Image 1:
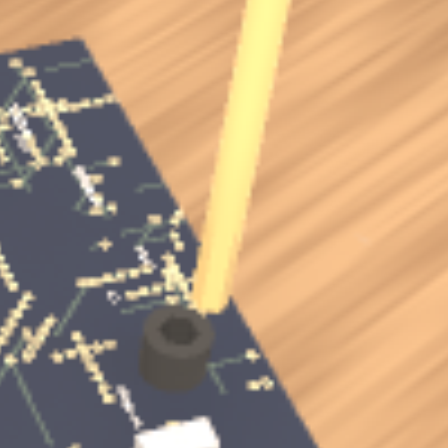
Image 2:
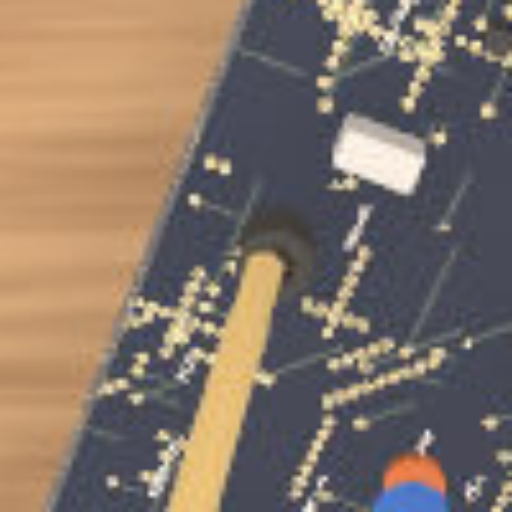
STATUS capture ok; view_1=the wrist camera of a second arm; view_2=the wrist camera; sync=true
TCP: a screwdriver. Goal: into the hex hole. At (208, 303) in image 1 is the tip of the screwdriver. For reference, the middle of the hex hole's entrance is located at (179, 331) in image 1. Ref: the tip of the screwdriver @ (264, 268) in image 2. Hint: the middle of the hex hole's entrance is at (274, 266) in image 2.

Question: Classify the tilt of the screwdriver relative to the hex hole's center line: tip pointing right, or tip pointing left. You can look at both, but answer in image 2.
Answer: right

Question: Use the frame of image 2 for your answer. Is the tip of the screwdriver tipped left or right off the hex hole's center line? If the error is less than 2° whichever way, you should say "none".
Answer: right

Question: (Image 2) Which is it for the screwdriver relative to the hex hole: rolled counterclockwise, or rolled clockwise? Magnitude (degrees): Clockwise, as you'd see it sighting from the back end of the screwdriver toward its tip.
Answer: Hard to tell from this view: somewhere between 21° clockwise and 11° counterclockwise. A closer look or another angle would help.

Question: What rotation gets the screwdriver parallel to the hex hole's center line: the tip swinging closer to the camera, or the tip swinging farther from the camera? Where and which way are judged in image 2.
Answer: farther

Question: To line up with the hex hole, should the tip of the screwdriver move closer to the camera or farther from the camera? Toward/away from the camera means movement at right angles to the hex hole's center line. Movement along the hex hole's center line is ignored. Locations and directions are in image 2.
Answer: farther

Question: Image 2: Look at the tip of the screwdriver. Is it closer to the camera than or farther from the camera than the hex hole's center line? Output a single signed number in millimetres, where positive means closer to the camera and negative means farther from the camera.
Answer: 2.5

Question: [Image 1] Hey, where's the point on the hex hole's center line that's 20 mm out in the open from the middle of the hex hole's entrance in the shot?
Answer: (205, 194)

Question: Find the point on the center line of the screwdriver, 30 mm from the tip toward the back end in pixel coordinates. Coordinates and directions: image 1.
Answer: (258, 52)

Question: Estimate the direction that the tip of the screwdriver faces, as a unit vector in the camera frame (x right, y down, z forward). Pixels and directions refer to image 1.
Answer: [-0.07, 0.72, 0.69]

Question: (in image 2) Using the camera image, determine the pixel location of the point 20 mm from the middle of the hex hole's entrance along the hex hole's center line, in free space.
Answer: (267, 361)

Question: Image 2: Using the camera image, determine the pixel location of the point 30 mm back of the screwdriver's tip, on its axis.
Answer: (210, 449)

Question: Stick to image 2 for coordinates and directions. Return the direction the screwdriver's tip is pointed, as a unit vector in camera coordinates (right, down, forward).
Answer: [0.20, -0.67, 0.72]

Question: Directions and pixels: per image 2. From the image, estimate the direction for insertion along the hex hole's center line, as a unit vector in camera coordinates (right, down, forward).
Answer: [0.09, -0.60, 0.79]

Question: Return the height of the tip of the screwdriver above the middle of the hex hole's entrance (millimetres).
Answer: 6.0 mm

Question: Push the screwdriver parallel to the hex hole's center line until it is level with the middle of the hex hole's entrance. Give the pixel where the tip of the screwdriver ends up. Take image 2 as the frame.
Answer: (266, 241)

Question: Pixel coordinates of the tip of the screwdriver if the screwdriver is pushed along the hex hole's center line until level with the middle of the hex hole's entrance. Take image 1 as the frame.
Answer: (200, 341)

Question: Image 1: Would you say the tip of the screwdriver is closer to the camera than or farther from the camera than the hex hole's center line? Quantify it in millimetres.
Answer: closer, 0.9 mm

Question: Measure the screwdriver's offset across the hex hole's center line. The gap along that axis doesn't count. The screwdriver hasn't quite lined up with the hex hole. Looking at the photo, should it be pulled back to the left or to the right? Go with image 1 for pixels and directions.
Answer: It should be pulled back to the left.

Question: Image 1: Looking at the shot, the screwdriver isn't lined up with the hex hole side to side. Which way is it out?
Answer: Right
